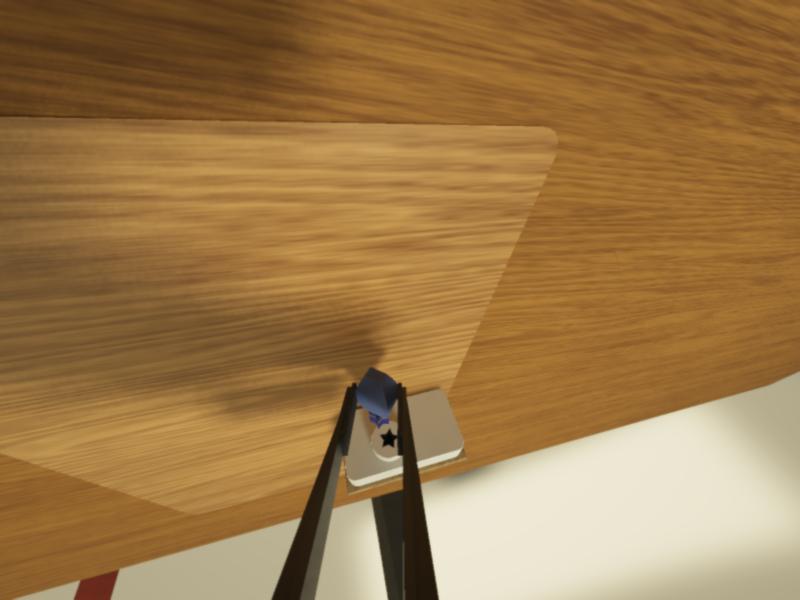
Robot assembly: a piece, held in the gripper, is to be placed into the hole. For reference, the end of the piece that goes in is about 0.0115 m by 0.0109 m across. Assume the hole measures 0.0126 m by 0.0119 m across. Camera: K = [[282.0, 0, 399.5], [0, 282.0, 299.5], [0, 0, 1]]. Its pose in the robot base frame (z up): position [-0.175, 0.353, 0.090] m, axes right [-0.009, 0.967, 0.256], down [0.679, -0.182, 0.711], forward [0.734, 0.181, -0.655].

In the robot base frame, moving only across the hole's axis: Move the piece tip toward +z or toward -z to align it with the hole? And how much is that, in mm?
+z, 3.0 mm

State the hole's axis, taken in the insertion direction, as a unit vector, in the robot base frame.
[1.00, 0.00, 0.00]

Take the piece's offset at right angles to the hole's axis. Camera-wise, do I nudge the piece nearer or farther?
nearer

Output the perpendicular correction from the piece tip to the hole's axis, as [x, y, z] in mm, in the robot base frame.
[0.0, 4.1, 3.0]

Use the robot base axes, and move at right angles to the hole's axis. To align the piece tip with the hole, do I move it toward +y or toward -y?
+y

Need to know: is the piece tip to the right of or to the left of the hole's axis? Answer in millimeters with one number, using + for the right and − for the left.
-4.5

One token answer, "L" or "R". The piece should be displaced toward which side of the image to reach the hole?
R
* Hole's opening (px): (389, 438)
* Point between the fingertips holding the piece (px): (377, 391)
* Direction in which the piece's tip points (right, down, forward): [-0.01, 0.70, 0.71]
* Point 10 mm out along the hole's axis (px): (388, 433)
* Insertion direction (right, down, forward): [-0.01, 0.68, 0.73]
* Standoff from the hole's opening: 29.6 mm
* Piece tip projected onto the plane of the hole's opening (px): (382, 435)
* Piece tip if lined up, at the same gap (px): (388, 422)
